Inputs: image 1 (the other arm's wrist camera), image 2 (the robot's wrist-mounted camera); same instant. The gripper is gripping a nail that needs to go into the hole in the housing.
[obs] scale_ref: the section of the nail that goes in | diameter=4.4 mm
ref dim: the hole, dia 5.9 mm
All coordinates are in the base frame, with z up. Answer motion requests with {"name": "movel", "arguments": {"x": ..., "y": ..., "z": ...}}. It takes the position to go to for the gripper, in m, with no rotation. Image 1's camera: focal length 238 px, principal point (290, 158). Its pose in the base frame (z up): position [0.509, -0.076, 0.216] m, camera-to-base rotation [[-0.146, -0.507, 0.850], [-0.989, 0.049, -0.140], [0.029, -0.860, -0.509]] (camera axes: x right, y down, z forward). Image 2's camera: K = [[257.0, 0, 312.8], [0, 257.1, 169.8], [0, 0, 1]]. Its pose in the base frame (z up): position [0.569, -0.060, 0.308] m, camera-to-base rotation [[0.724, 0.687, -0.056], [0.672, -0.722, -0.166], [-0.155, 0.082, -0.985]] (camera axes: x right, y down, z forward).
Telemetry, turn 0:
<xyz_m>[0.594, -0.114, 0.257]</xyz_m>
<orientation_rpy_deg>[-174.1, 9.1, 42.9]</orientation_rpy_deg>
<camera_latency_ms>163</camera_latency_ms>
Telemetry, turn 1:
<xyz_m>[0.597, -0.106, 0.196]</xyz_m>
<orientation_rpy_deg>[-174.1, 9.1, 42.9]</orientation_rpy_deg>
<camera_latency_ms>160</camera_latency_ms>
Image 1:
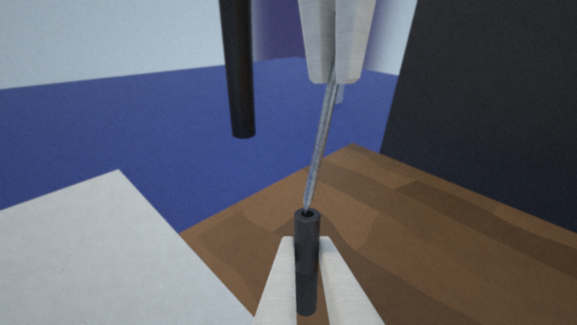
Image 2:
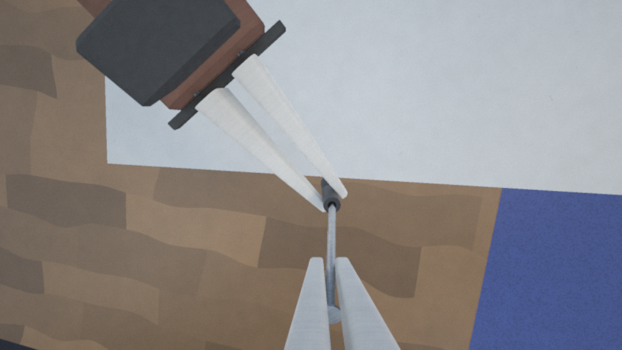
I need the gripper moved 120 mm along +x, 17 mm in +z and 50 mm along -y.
{"name": "movel", "arguments": {"x": 0.717, "y": -0.156, "z": 0.213}}
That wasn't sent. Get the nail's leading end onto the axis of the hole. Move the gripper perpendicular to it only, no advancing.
{"name": "movel", "arguments": {"x": 0.598, "y": -0.107, "z": 0.196}}
